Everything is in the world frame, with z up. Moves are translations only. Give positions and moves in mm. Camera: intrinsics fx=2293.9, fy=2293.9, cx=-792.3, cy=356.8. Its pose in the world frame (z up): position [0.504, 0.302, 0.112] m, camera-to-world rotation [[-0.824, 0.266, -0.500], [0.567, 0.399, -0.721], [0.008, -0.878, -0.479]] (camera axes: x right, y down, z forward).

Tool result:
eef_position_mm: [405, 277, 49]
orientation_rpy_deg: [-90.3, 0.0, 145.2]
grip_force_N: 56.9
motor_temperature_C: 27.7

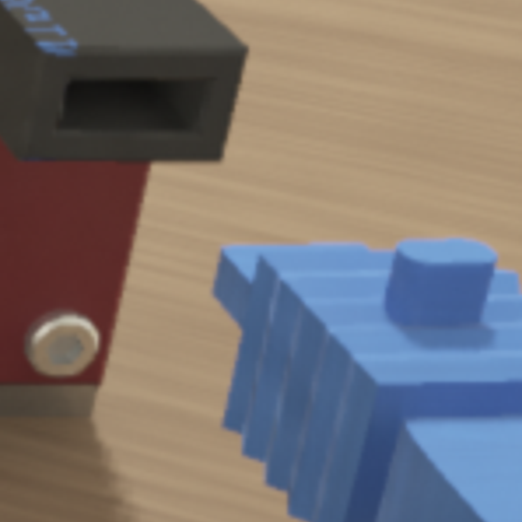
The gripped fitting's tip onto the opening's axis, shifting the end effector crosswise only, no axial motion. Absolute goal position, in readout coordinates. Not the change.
[408, 275, 52]
